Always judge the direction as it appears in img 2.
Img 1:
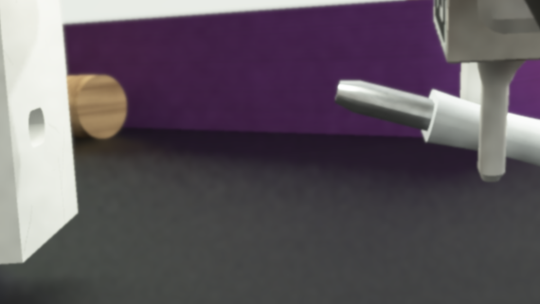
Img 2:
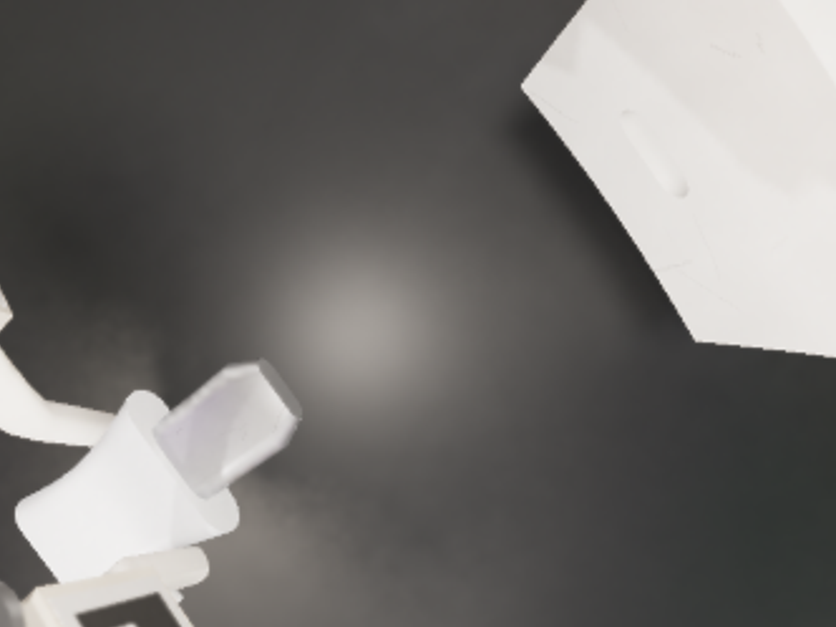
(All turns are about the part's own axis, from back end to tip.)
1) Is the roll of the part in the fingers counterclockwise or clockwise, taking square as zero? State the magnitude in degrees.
Counterclockwise, 17°
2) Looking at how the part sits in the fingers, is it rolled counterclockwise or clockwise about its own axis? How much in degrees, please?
Counterclockwise, 17°
